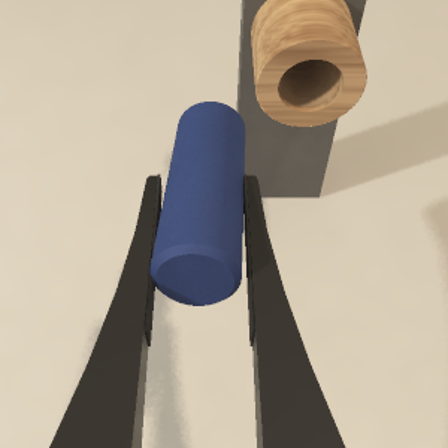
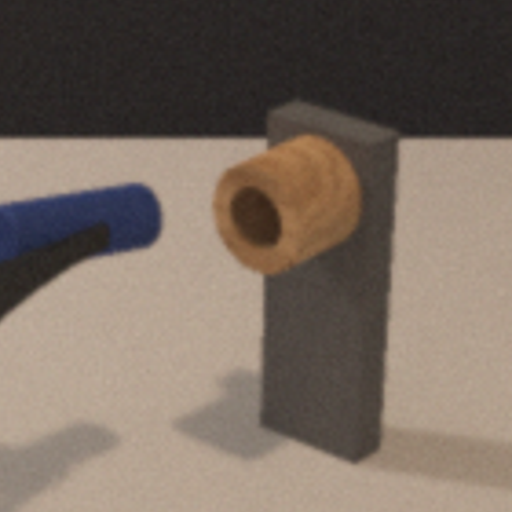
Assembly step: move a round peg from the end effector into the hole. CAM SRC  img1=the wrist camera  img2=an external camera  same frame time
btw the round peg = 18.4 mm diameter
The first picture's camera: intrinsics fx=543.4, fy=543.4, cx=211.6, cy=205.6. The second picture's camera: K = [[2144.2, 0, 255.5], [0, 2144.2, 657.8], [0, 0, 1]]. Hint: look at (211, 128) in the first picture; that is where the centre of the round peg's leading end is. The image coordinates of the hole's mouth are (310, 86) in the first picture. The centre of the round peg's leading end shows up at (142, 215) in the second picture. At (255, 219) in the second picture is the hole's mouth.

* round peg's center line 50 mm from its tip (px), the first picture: (196, 264)
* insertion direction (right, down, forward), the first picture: [0.00, -0.78, 0.63]
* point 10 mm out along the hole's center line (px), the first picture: (314, 110)
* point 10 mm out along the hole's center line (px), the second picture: (232, 230)
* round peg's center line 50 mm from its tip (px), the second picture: (9, 238)
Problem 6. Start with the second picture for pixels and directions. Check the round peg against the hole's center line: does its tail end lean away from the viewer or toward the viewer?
toward
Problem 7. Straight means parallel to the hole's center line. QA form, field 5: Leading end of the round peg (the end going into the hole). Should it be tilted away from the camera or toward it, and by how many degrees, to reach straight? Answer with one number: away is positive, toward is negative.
-2°
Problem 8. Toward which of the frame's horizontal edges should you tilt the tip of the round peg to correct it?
Toward the top edge
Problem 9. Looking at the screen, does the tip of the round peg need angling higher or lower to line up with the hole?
Higher
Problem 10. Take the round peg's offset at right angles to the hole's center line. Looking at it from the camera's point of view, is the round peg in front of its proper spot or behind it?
behind
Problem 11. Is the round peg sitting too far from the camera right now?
Yes
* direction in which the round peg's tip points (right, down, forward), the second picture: [0.67, -0.27, 0.69]
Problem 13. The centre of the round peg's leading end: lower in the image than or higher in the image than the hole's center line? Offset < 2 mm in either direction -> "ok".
higher
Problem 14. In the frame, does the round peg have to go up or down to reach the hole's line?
It has to go down in the frame.
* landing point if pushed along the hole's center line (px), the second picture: (178, 199)
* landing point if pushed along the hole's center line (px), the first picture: (211, 92)
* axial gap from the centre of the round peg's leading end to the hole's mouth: 15 mm
